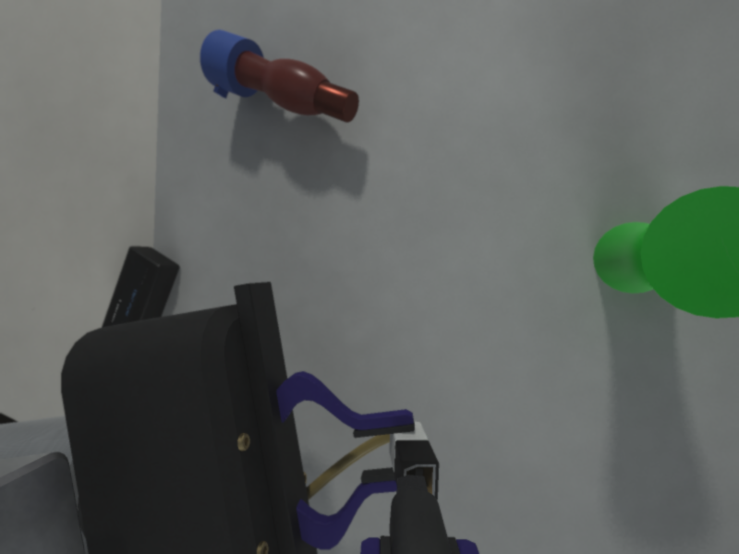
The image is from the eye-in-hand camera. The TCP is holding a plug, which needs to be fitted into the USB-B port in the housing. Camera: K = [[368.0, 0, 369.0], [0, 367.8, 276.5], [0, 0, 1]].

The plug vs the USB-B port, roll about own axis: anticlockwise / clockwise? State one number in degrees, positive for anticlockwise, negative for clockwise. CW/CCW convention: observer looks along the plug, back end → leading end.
-3
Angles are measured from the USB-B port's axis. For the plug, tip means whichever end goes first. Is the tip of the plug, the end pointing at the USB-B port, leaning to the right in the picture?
Yes
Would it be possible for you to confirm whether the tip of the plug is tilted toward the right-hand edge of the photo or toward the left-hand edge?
It is tilted toward the right-hand edge.
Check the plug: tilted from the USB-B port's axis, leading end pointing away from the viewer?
Yes
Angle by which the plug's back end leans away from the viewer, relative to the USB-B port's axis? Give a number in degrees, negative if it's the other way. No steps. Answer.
-4
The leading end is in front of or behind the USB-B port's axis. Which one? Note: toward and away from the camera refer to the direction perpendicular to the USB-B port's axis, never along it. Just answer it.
In front
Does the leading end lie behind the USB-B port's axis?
No
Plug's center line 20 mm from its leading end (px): (417, 539)
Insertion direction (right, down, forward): [-0.06, -0.03, 1.00]
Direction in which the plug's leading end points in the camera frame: [0.03, 0.02, 1.00]
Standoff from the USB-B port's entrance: 5.5 mm
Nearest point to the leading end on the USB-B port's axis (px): (423, 492)
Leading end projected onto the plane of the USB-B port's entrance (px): (406, 477)
